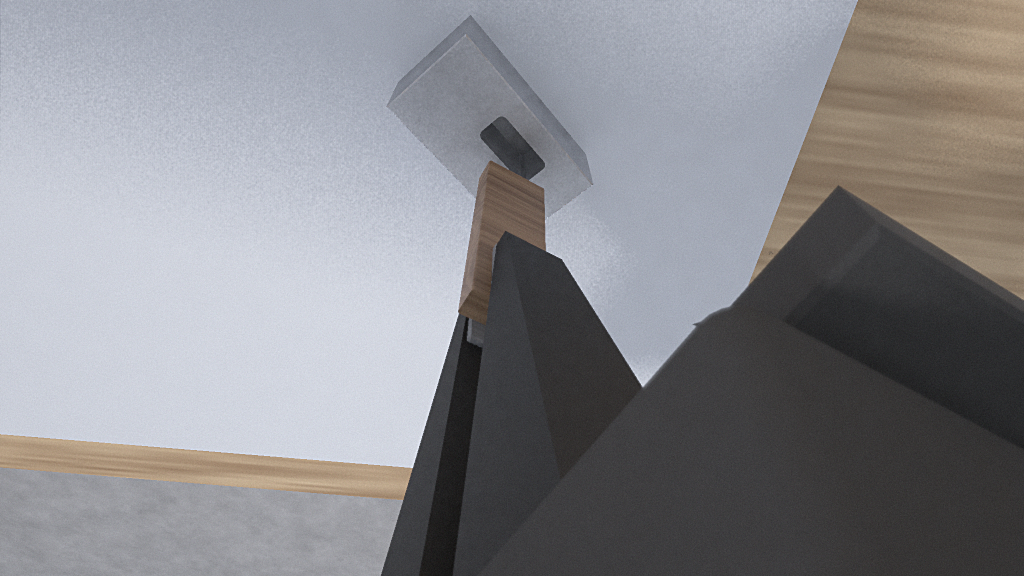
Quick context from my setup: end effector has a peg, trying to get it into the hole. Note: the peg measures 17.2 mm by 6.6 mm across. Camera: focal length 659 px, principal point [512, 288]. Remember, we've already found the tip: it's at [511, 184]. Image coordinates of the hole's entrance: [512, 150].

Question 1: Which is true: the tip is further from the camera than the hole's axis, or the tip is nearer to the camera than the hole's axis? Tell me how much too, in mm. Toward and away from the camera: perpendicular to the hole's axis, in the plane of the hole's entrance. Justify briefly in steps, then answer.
Tip at [511, 184], hole at [512, 150]
Gap along the axis ≈ 8.7 mm
Pushed straight in, it lands at [511, 171]
Its miss has a component of 20.9 px further from the camera
Scale that way ≈ 3.34 px/mm
Offset = 20.9 / 3.34 = 6.3 mm
So: 6.3 mm further
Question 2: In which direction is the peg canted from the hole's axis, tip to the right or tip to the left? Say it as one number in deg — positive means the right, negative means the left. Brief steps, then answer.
Tip at [511, 184]
20 mm back along its center line: [509, 220]
If it were straight, that would be at [512, 218]
The difference has a component of 2.5 px to the left
At about 4.04 px/mm, that's 2.5 / 4.04 = 0.6 mm
Its back end leans asin(0.6 / 20) = 2° that way, so its tip points to the right
So: 2
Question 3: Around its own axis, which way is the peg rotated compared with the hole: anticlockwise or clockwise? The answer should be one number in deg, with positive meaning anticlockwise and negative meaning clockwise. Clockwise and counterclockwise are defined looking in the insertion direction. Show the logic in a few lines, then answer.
Across its tip, its midline runs from [484, 169] to [538, 198]
Matched to the hole, that would run from [491, 161] to [531, 206]
So it's rolled about 20° anticlockwise
So: 20
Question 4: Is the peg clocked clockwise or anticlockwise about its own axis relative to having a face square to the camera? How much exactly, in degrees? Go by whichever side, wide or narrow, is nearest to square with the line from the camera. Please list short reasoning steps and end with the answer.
Across its tip, its midline runs from [484, 169] to [538, 198]
Square to the camera, that would run from [480, 182] to [543, 186]
So it's rolled about 26° clockwise
So: 26 degrees clockwise
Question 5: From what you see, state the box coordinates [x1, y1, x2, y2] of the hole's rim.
[477, 113, 547, 184]
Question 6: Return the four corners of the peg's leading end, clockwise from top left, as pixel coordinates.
[490, 159], [545, 189], [532, 207], [478, 179]
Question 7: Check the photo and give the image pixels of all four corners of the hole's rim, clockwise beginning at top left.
[477, 134], [502, 113], [547, 165], [522, 184]
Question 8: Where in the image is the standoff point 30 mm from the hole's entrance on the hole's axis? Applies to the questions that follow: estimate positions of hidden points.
[513, 197]
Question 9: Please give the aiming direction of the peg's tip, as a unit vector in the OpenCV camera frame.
[0.03, -0.57, 0.82]
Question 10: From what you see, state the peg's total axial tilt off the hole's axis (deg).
2
